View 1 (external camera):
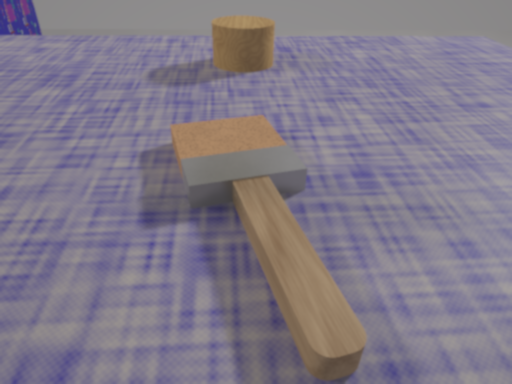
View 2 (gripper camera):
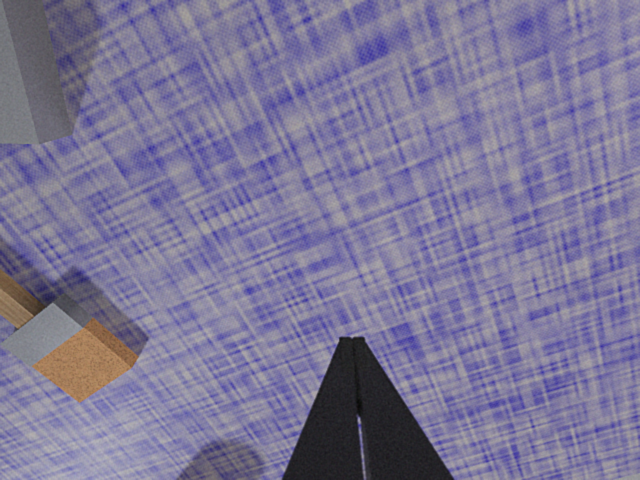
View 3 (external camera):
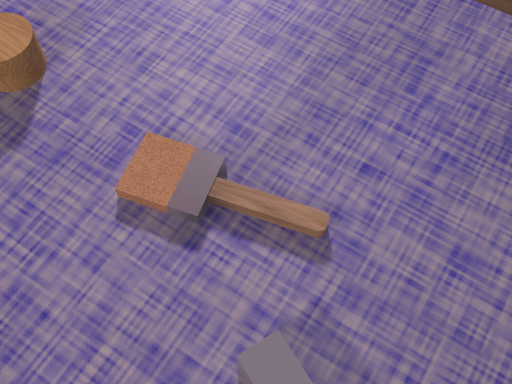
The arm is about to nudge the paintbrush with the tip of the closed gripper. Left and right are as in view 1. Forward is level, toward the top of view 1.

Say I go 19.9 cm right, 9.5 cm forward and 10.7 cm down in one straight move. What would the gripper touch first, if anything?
Nothing
